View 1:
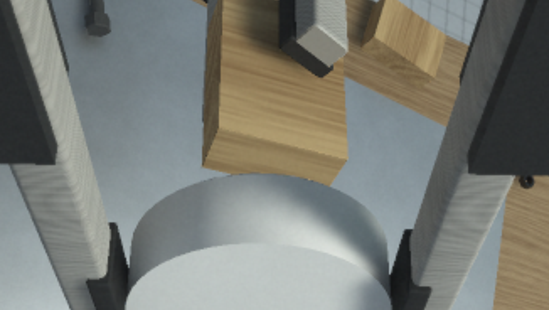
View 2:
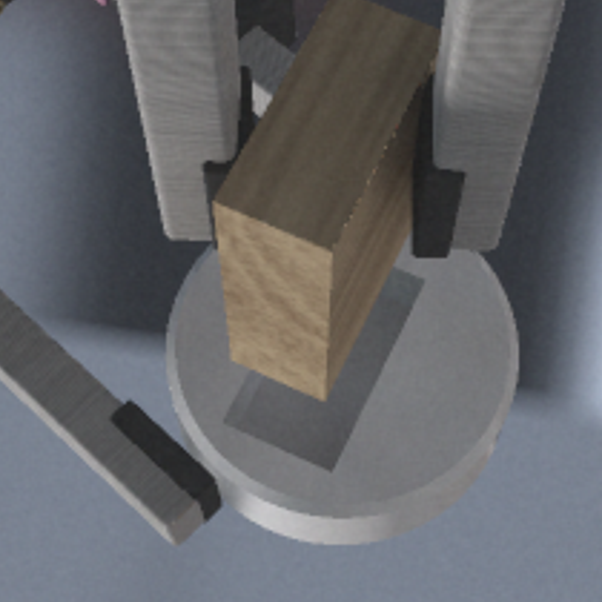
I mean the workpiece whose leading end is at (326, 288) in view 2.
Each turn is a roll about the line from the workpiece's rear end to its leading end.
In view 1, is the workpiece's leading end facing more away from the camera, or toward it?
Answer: Toward
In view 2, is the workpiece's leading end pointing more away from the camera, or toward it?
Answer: Away
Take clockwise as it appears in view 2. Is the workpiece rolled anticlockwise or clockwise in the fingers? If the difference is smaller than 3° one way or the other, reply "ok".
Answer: Clockwise
